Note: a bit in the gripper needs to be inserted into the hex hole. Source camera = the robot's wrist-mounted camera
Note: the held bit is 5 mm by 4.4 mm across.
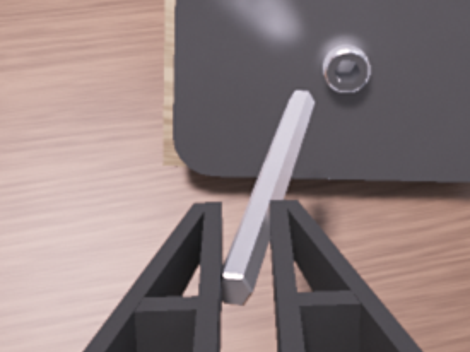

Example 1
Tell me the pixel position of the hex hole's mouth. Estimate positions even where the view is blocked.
[347, 72]
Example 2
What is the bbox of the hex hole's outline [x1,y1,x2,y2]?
[334, 60, 360, 83]
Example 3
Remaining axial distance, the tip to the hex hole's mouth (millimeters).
14 mm
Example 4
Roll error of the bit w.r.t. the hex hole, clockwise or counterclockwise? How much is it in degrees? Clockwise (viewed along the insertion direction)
3° counterclockwise
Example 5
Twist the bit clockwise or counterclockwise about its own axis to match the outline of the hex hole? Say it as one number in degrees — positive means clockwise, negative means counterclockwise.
3
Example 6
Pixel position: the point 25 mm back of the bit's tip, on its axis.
[281, 158]
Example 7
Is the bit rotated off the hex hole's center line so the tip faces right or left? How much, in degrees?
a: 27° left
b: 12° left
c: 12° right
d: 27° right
c
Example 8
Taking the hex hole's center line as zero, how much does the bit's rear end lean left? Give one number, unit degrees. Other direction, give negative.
12
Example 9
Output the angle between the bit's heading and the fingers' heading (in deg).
13
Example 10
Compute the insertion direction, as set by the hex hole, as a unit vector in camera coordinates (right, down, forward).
[-0.04, -0.27, 0.96]
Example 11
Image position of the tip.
[302, 100]
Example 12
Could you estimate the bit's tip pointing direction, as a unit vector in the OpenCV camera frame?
[0.18, -0.24, 0.95]
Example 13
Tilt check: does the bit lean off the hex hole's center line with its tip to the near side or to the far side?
Far side
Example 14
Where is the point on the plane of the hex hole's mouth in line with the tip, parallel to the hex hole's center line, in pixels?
[297, 74]
